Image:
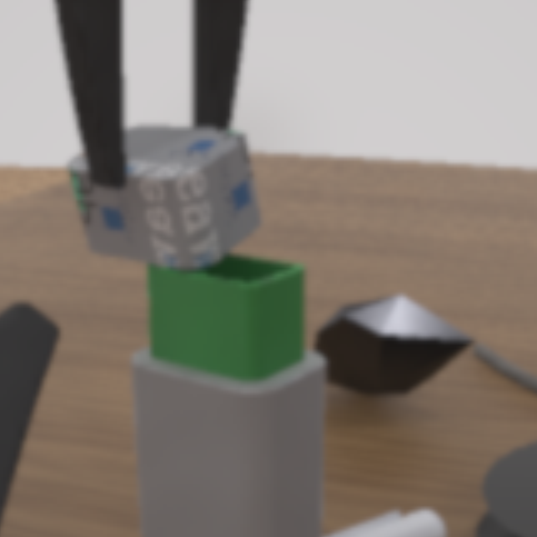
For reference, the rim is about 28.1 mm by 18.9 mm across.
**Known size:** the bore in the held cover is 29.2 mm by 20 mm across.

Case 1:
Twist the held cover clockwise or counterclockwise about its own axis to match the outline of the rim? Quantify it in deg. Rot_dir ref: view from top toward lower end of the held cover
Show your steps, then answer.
Across its lower end, its midline runs from (115, 226) to (238, 245)
Matched to the rim, that would run from (115, 226) to (238, 245)
So it's rolled about 0°
=> 0°

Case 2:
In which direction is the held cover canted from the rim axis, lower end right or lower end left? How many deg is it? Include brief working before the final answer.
Lower end at (174, 235)
10 mm back along its center line: (164, 191)
If it were straight, that would be at (172, 188)
The difference has a component of 8.2 px left
At about 4.85 px/mm, that's 8.2 / 4.85 = 1.7 mm
Its top leans asin(1.7 / 10) = 10° that way, so its lower end points right
=> 10° right

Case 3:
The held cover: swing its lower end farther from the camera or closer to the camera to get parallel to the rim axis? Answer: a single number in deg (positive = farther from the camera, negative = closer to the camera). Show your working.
If it were straight, the held cover would be seen about 77° from end-on
It's seen about 66° from end-on
Its top leans 77 - 66 = 11° closer to the camera, so its lower end points farther from the camera
=> -11
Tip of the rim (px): (225, 265)
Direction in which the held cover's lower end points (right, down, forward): [0.16, 0.86, 0.49]
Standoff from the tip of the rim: 3.4 mm
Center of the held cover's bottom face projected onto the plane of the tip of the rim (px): (174, 250)
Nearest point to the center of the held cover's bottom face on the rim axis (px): (225, 249)
